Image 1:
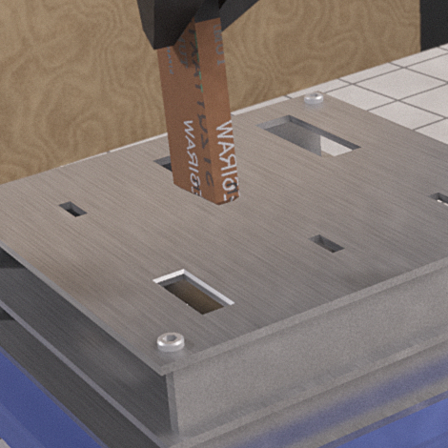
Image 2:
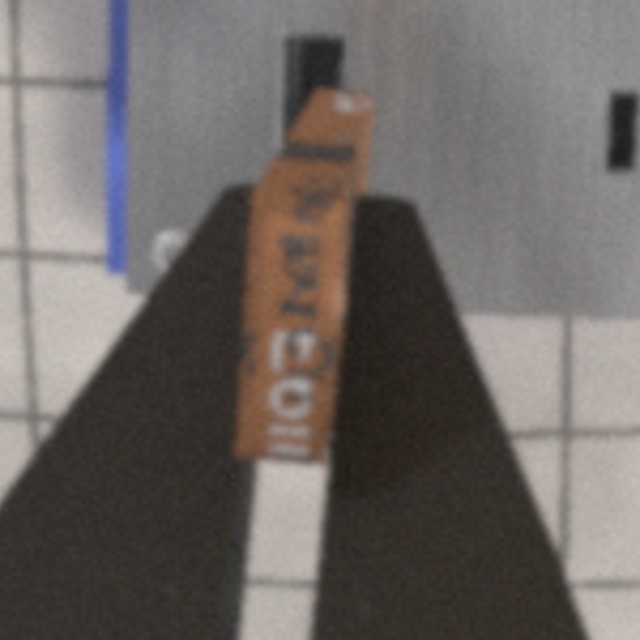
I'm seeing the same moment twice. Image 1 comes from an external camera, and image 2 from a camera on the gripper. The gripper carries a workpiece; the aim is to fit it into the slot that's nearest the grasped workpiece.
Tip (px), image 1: x=206, y=194
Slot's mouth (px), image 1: x=192, y=291
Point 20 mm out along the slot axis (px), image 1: x=184, y=199
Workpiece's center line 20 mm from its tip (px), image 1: x=194, y=94
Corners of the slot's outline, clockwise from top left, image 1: x=156, y=280, x=183, y=270, x=231, y=302, x=203, y=313
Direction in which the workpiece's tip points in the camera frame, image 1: [0.11, 0.94, 0.33]
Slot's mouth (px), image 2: x=311, y=120
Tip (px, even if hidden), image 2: x=340, y=177
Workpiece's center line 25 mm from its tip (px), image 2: x=323, y=228
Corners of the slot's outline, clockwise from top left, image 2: x=283, y=35, x=344, y=39, x=339, y=203, x=279, y=199
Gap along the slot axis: 20 mm
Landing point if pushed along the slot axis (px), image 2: x=354, y=130
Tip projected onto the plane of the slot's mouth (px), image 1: x=214, y=285
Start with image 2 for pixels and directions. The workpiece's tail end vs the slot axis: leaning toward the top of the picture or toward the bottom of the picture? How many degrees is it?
Up, 5°
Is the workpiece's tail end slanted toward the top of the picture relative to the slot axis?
Yes
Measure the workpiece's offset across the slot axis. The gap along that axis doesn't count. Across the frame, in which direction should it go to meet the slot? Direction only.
left
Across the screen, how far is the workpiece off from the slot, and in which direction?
5 mm to the right
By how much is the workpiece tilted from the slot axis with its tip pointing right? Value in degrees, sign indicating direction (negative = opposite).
-1
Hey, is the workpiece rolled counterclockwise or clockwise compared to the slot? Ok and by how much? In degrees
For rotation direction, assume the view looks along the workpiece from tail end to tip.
Clockwise, 2°
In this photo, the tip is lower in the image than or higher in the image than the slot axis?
Lower
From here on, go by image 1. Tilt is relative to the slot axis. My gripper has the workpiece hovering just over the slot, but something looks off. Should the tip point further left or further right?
Further left.
